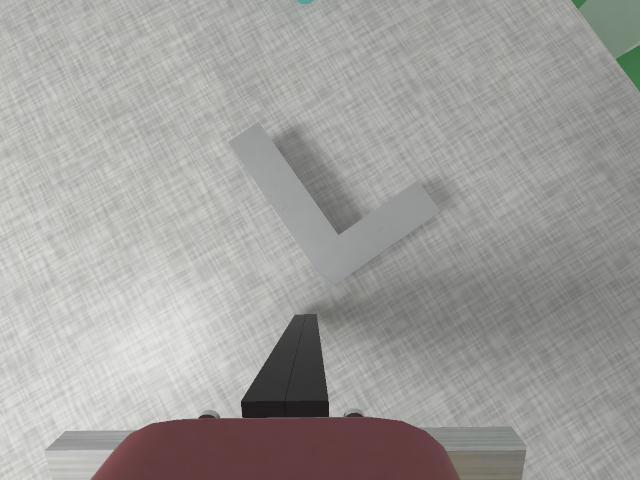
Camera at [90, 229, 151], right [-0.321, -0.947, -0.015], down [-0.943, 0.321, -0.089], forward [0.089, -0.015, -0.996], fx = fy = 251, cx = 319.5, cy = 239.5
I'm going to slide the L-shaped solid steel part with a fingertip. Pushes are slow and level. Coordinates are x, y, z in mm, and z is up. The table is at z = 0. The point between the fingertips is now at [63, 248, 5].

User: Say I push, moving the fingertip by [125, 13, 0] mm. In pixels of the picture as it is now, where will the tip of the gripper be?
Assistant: [220, 125]

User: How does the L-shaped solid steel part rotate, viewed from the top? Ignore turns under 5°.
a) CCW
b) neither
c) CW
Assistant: b

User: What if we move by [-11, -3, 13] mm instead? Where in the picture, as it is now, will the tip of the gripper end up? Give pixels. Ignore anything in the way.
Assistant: [317, 342]

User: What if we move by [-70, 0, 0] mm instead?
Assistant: [346, 442]
